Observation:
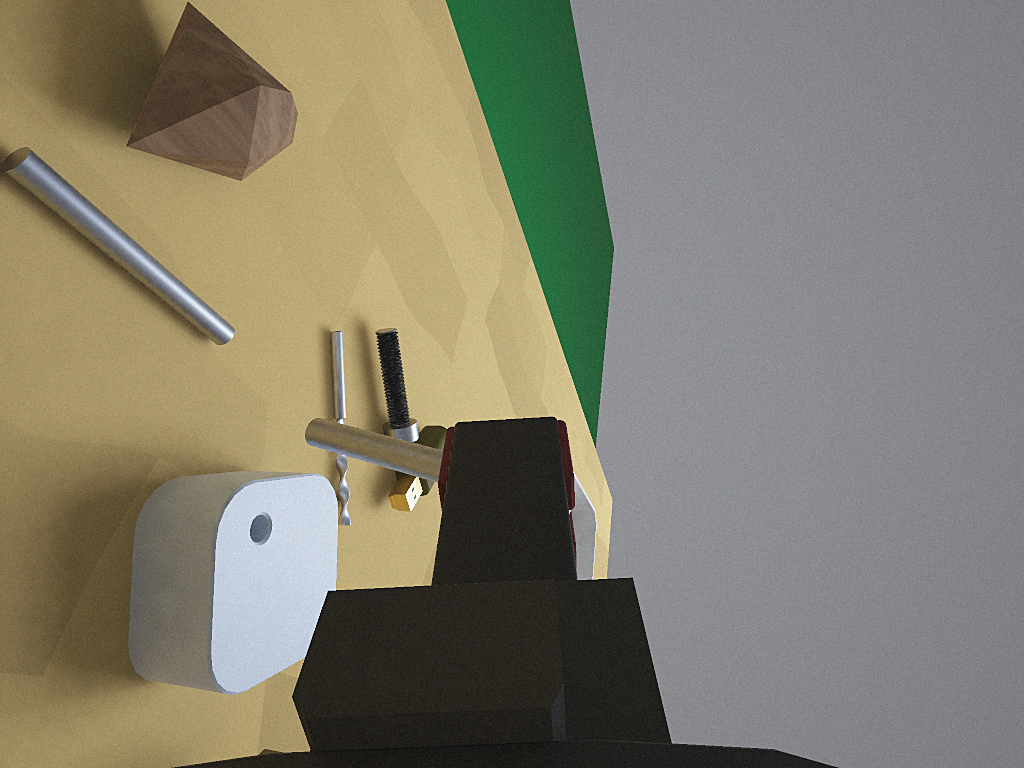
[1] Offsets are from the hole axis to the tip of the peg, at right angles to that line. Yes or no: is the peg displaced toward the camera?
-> Yes

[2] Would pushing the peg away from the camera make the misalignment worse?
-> No

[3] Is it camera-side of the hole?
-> Yes.

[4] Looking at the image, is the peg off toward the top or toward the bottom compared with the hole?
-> It's off toward the top of the image.

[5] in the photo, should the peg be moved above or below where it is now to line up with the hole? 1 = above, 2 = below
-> 2

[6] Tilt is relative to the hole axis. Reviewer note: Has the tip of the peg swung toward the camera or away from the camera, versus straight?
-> The tip has swung 8° away from the camera.

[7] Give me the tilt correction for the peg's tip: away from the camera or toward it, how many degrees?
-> Toward the camera, 8°

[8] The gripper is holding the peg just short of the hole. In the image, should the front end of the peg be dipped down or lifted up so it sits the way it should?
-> down
